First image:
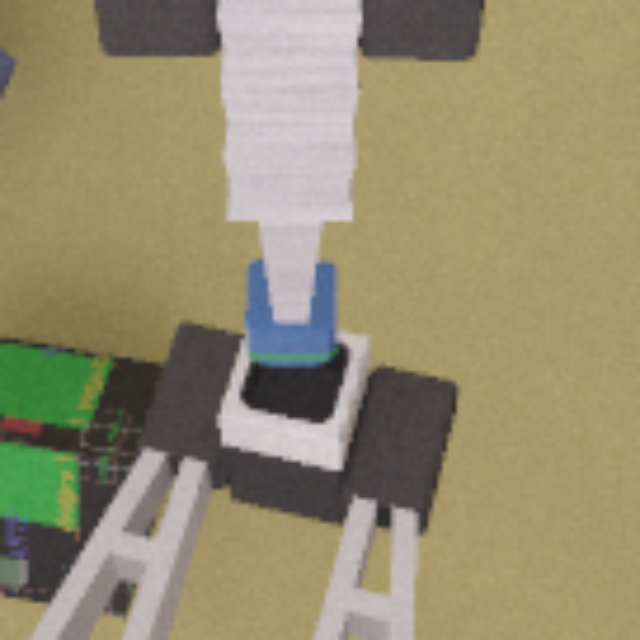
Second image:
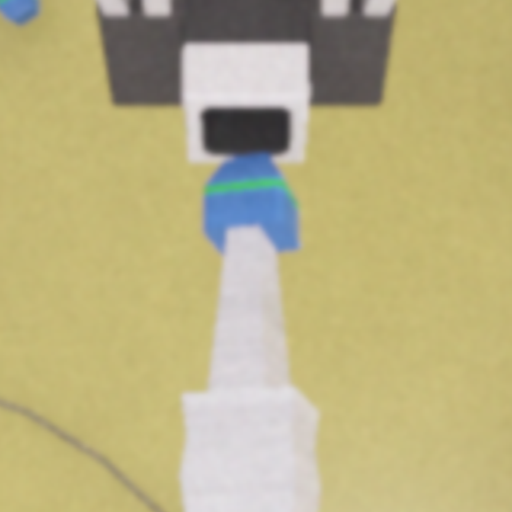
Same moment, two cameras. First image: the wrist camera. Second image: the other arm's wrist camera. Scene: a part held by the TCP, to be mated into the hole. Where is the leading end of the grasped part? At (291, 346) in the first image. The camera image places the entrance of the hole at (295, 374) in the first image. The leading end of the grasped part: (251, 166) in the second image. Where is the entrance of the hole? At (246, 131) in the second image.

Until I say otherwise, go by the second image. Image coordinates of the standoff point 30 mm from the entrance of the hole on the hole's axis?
(245, 362)
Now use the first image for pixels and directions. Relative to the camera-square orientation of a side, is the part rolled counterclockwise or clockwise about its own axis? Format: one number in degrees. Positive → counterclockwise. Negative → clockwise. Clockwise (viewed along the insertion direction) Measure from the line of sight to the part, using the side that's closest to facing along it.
-1
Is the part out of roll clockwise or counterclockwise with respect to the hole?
Counterclockwise
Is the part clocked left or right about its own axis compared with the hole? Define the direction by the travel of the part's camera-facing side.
Right
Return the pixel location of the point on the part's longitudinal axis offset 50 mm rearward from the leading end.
(290, 17)
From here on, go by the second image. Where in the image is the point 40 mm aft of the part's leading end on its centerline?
(252, 501)
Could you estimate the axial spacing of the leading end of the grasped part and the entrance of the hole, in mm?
4 mm
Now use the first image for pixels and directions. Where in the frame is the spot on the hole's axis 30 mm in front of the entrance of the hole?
(286, 231)
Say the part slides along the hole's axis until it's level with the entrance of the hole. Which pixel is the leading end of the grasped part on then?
(292, 363)
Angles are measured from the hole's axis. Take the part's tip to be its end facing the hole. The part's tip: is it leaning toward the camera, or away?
toward
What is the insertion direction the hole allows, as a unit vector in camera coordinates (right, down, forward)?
[0.01, 0.51, 0.86]
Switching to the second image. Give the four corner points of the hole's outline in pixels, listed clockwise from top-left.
(202, 107), (289, 107), (287, 154), (205, 154)
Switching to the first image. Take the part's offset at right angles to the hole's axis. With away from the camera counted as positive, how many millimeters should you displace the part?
-1 mm
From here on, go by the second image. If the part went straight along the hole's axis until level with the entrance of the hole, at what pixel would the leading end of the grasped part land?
(252, 137)
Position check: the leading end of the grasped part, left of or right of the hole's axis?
Right
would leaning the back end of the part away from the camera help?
no
